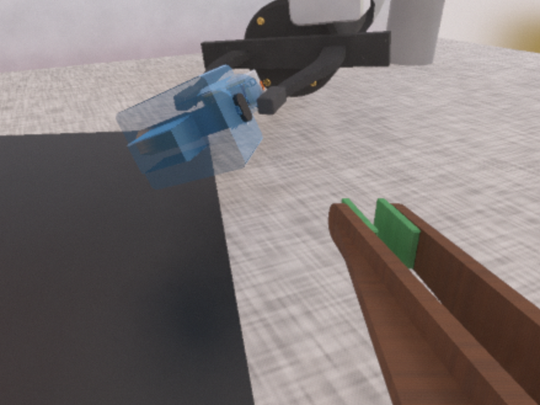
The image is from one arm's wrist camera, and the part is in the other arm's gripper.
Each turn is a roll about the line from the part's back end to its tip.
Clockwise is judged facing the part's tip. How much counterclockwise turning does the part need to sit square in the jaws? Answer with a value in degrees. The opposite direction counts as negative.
-20

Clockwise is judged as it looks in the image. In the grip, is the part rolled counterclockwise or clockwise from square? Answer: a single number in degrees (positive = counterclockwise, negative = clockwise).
20

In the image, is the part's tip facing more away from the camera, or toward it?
Toward
